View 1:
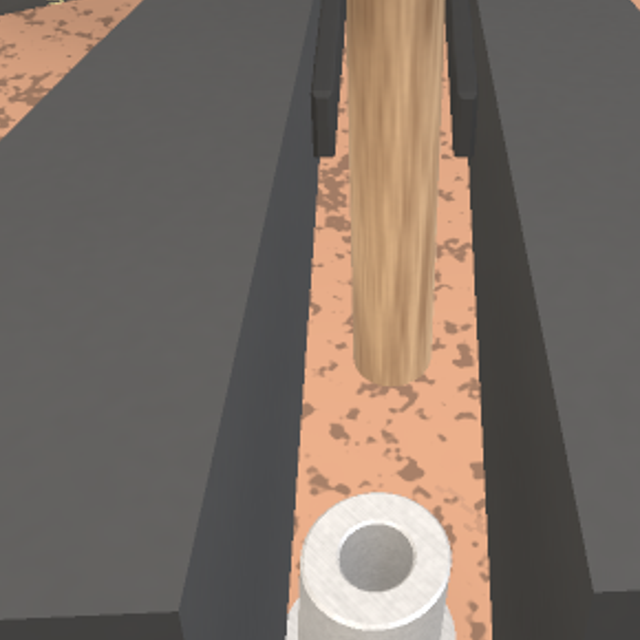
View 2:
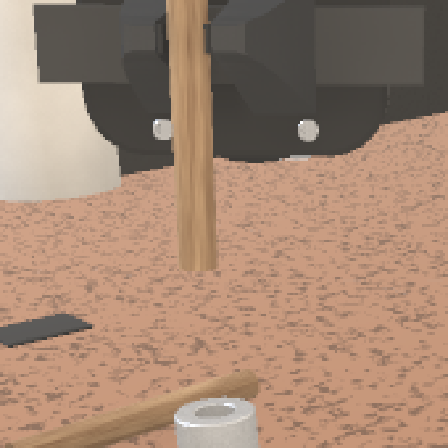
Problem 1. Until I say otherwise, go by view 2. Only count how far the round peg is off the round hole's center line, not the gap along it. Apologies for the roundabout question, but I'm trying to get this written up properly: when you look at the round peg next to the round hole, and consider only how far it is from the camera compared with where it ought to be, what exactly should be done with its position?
Move it farther from the camera
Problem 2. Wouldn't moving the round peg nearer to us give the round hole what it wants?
No
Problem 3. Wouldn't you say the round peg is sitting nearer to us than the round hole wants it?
Yes
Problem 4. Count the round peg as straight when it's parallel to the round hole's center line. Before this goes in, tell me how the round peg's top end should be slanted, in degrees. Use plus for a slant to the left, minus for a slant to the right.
+4°
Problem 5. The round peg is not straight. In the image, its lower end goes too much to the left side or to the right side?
left
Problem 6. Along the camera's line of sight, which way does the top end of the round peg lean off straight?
Away from the camera
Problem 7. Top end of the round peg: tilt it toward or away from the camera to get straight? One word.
toward
